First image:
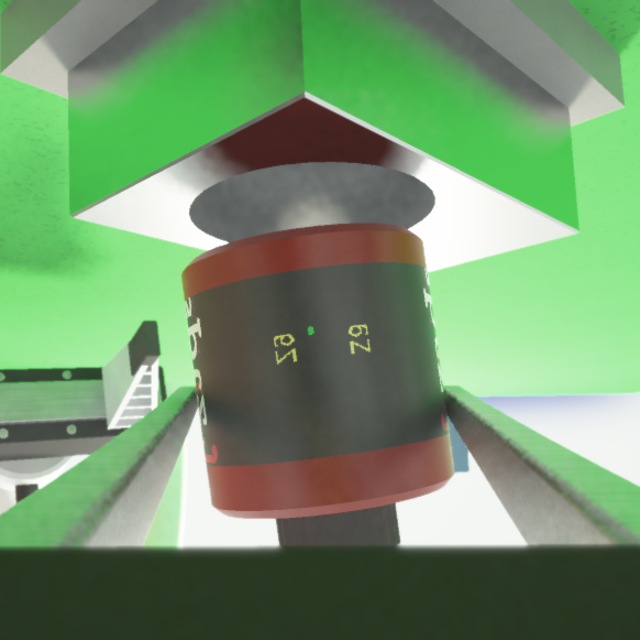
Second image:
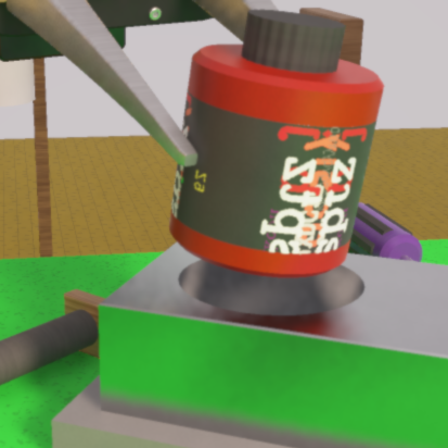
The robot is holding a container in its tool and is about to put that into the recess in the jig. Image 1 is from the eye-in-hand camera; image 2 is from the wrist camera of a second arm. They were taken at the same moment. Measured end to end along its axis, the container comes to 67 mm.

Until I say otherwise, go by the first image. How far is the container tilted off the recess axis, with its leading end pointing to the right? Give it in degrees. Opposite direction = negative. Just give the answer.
-5.0

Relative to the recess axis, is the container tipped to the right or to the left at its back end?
right

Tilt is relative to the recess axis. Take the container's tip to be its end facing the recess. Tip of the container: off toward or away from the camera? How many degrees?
Toward, 5.6°

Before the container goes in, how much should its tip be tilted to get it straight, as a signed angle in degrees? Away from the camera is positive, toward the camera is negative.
+5.6°

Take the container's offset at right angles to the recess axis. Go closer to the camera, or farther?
Farther.

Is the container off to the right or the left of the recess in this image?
The left

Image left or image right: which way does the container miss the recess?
Image left
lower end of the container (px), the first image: x=300, y=253
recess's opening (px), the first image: x=312, y=213
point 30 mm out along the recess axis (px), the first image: x=318, y=341
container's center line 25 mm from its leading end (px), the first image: x=315, y=364
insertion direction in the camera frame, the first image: [-0.04, -0.99, 0.10]
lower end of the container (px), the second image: x=256, y=244
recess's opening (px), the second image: x=270, y=280
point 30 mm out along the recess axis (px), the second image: x=275, y=184
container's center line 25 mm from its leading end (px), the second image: x=270, y=165
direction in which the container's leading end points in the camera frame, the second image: [-0.13, 0.90, 0.42]
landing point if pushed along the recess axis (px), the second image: x=255, y=277
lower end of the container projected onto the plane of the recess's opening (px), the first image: x=298, y=207

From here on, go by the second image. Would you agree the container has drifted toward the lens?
No

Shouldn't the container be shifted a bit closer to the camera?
Yes
